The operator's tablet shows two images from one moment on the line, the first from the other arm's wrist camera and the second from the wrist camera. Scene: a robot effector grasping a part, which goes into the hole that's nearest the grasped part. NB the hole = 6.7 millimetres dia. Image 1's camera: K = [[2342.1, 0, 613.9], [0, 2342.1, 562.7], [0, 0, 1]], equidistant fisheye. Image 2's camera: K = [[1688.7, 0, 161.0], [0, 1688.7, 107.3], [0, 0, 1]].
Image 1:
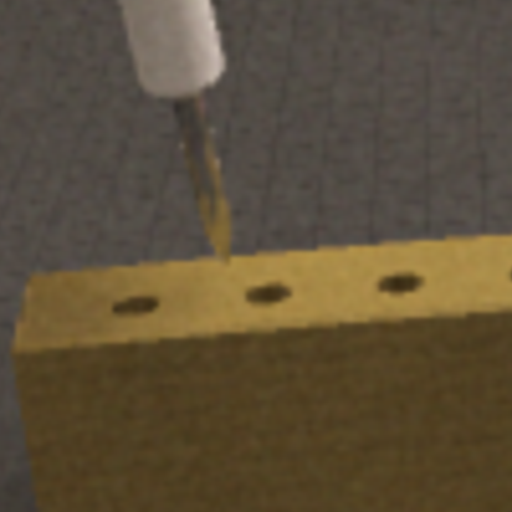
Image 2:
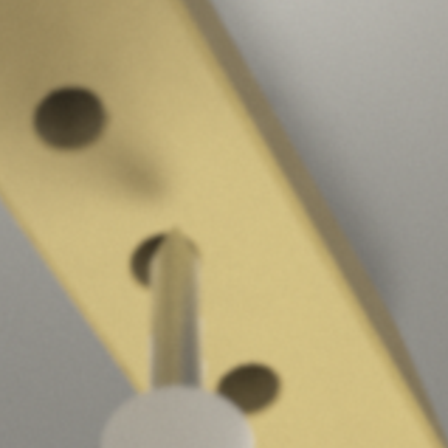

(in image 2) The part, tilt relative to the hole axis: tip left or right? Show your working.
Tip at (175, 228)
30 mm back along its center line: (177, 437)
If it were straight, that would be at (236, 444)
The difference has a component of 54.9 px left
At about 12.99 px/mm, that's 54.9 / 12.99 = 4.2 mm
Its back end leans asin(4.2 / 30) = 8° that way, so its tip points right
Final answer: Right

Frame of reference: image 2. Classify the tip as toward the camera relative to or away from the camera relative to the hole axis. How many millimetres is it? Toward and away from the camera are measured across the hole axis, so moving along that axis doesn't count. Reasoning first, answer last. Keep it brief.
Image 2: tip at (175, 228), hole at (164, 263)
Image 1: tip at (227, 264), hole at (267, 292)
Let g be the gap along the axis, d the offset away from image 2's camera, and s the offset to the right in image 2
s ≈ 1.8 mm
In image 2 it looks -2.9 mm out along the axis: 0.59 g + 0.81 d - 0.01 s = -2.9
In image 1 it looks 4.7 mm out along the axis: 0.9 g - 0.13 d + 0.41 s = 4.7
Solving: g = 3.5 mm, d = -6.1 mm
Final answer: Toward, 6.1 mm

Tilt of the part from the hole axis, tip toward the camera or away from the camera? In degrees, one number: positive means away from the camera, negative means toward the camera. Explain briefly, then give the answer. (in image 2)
Tip at (175, 228)
30 mm back along its center line: (177, 437)
If it were straight, that would be at (236, 444)
The difference has a component of 19.9 px toward the camera
At about 9.77 px/mm, that's 19.9 / 9.77 = 2.0 mm
Its back end leans asin(2.0 / 30) = 4° that way, so its tip points away from the camera
Final answer: +4

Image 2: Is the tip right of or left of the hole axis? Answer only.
Right

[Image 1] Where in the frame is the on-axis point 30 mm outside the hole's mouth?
(247, 96)

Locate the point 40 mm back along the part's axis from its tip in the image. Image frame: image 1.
(168, 17)

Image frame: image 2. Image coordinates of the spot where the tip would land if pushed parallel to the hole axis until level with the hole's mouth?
(169, 207)

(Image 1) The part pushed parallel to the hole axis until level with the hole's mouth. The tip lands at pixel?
(229, 285)

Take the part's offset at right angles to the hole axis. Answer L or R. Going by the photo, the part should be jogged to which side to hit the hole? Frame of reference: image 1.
R

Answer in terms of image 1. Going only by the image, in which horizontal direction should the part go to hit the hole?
Rightward
